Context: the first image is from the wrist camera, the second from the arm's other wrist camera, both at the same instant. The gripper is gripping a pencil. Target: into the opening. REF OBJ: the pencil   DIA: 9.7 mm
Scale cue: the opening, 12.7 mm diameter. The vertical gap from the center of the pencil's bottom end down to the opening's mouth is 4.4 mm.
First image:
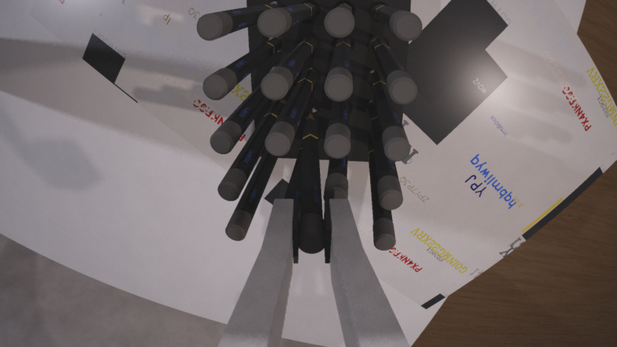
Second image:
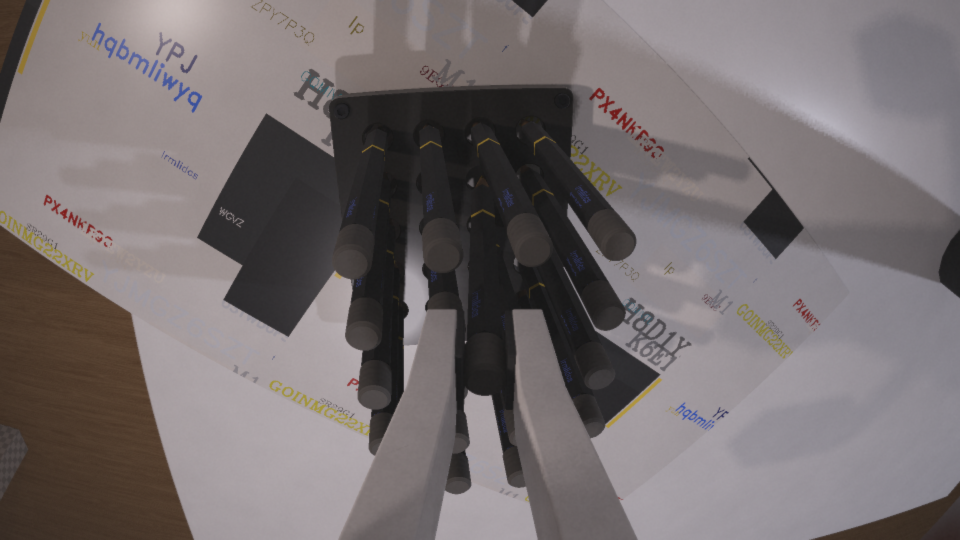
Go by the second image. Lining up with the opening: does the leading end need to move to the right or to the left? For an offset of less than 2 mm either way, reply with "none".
none

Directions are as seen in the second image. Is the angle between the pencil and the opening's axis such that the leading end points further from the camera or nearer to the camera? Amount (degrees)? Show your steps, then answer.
Leading end at (482, 176)
50 mm back along its center line: (482, 224)
If it were straight, that would be at (499, 224)
The difference has a component of 4.7 px nearer to the camera
At about 2.56 px/mm, that's 4.7 / 2.56 = 1.8 mm
Its tail end leans asin(1.8 / 50) = 2° that way, so its leading end points further from the camera
Answer: 2 deg further

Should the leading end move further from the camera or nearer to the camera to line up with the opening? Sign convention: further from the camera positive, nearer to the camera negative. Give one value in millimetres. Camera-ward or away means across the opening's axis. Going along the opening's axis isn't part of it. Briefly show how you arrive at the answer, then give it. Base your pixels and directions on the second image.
The second image: leading end at (482, 176), opening at (480, 179)
The first image: leading end at (309, 113), opening at (310, 106)
Let g be the gap along the axis, d the offset away from the second image's camera, and s the offset to the right in the second image
s ≈ 1.0 mm
In the second image it looks -1.2 mm out along the axis: 0.36 g + 0.93 d - 0.01 s = -1.2
In the first image it looks 4.2 mm out along the axis: 0.33 g - 0.76 d + 0.56 s = 4.2
Solving: g = 4.3 mm, d = -2.9 mm
Answer: +2.9
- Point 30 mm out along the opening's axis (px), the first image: (305, 122)
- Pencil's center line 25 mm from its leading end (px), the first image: (310, 126)
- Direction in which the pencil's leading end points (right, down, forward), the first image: [0.00, -0.50, 0.87]
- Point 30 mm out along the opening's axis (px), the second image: (489, 205)
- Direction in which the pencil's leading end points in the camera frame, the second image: [0.00, -0.50, 0.87]
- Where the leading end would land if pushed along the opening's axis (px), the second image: (480, 173)
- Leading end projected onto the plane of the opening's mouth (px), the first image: (310, 110)
